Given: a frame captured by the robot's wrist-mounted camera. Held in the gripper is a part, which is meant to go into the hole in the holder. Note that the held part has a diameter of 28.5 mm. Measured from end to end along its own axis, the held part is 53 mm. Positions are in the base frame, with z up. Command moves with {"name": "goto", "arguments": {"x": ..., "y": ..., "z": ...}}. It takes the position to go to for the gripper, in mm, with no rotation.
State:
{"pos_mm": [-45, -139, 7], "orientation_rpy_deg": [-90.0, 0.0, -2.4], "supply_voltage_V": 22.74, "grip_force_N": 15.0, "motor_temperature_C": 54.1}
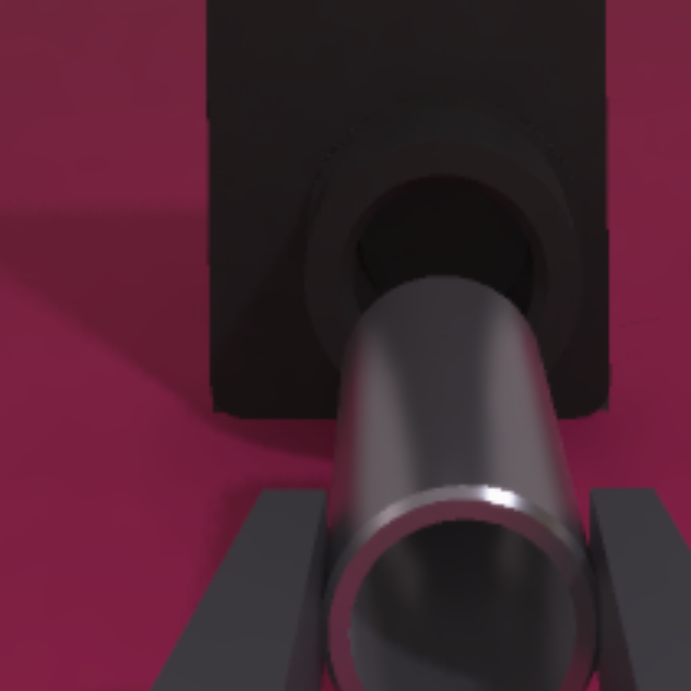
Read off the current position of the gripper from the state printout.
[-45, -139, 7]

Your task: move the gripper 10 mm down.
{"name": "goto", "arguments": {"x": -45, "y": -139, "z": -3}}
